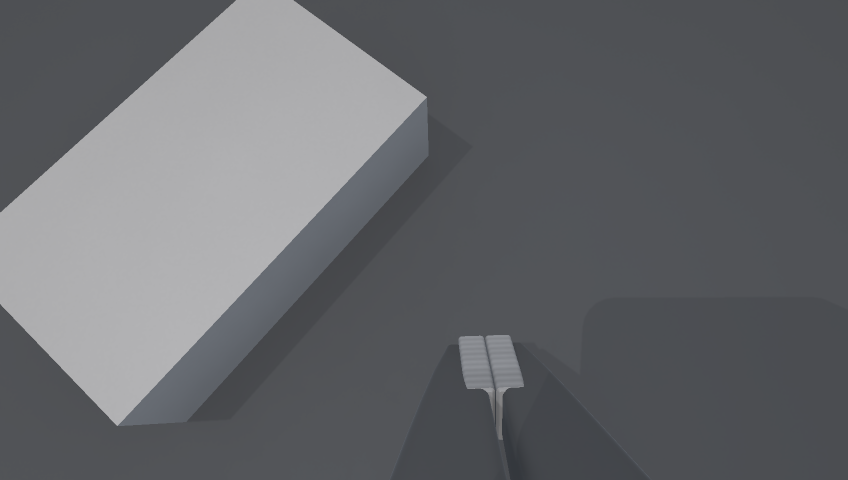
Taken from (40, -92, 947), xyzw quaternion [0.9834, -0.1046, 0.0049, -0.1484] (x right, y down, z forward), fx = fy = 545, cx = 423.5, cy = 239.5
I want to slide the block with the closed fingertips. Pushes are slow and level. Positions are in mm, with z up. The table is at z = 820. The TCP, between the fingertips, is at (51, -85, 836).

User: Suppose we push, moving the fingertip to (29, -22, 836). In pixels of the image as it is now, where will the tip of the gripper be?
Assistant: (328, 111)

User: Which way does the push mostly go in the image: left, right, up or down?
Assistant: up

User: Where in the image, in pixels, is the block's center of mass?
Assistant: (224, 198)

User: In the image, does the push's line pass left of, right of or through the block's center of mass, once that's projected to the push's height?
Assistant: Right of it

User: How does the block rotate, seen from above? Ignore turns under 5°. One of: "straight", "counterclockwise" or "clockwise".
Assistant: counterclockwise
